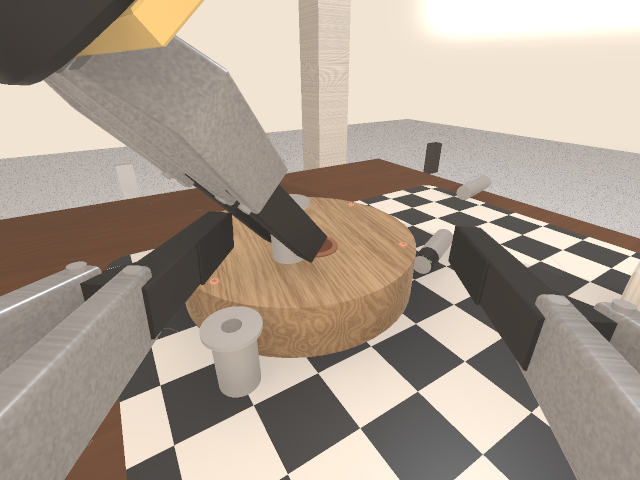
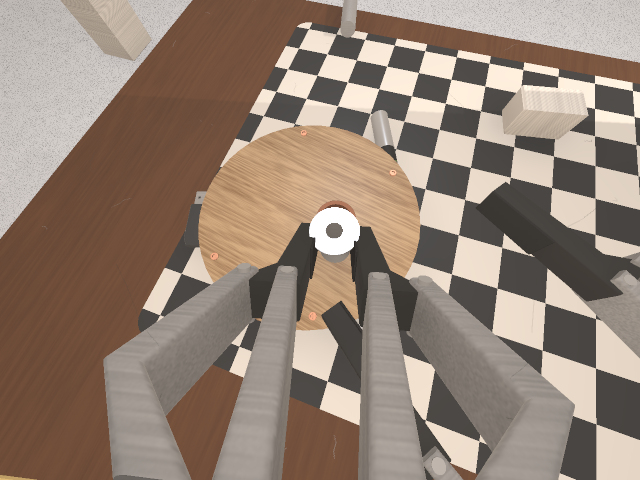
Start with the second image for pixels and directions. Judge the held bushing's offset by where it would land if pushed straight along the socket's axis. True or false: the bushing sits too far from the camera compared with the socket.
False
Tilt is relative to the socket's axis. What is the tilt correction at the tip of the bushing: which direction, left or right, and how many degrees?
Left, 2.0°
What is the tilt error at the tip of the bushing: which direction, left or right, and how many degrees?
Right, 2.0°
